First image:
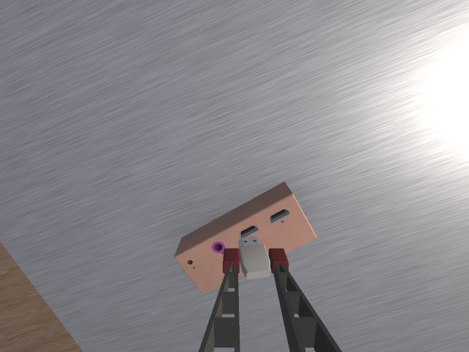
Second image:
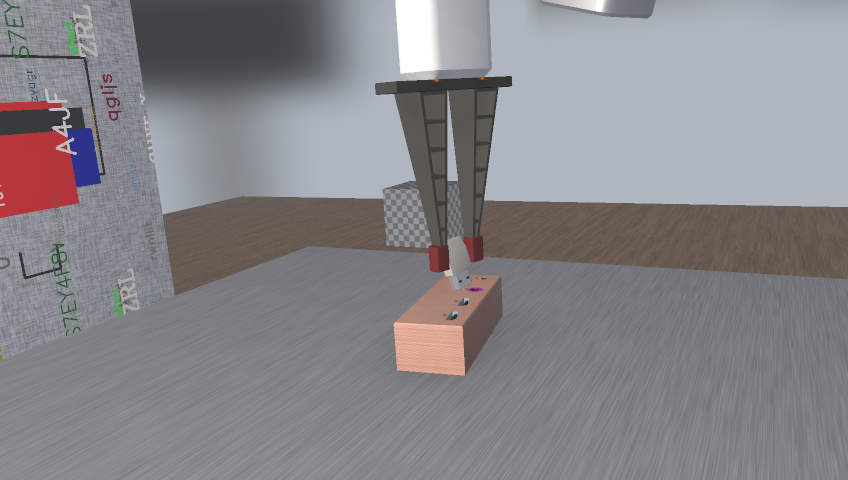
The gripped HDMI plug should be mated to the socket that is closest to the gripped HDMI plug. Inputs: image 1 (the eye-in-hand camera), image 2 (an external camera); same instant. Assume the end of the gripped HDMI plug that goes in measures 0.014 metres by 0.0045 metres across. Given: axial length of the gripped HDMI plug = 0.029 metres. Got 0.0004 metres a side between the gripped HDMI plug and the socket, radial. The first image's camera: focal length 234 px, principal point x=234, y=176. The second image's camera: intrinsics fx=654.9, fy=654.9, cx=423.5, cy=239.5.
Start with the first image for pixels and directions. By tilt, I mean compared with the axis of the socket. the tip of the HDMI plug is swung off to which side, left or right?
left

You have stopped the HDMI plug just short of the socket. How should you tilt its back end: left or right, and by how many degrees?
Left, 6°

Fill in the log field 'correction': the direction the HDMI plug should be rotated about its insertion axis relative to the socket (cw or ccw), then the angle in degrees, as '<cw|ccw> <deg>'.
ccw 31

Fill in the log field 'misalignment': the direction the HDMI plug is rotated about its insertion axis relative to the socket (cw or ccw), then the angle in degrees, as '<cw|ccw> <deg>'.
cw 31

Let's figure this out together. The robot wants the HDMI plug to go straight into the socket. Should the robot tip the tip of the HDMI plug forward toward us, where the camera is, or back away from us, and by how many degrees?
Back away from us, 13 degrees.
